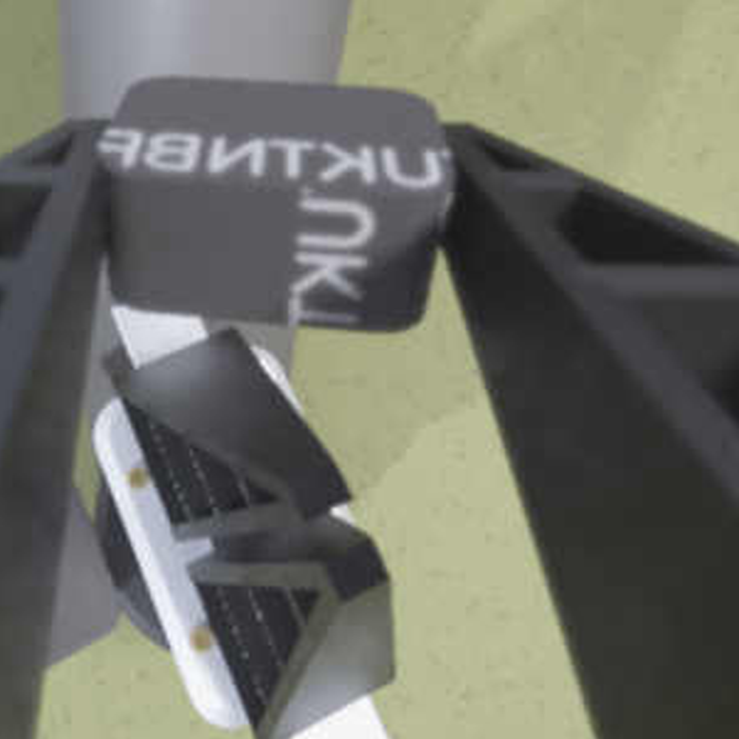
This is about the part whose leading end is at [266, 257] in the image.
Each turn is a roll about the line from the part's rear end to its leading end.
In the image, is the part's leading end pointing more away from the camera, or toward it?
Away

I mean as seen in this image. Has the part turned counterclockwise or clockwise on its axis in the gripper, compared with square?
Clockwise
